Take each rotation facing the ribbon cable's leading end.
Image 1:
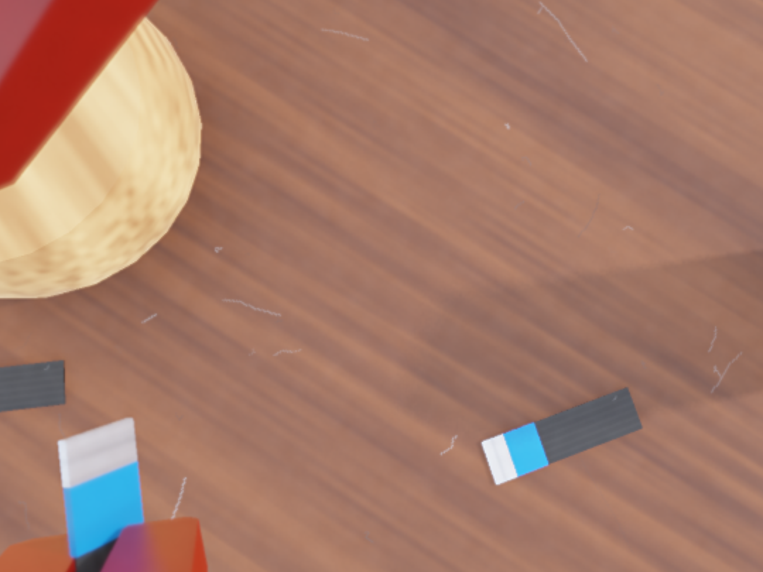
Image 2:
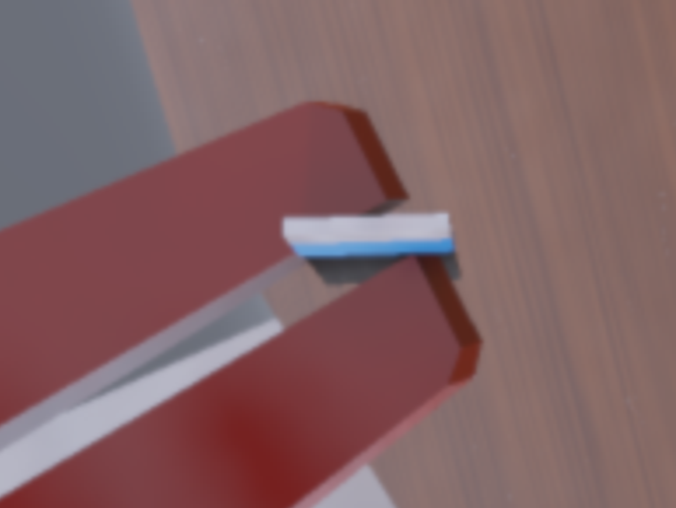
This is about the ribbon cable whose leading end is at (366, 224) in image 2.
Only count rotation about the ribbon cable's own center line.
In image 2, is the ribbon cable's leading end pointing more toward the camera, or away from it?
toward

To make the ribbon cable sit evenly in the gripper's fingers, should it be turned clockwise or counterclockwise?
counterclockwise

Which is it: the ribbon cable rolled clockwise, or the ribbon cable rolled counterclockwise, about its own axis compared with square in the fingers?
clockwise
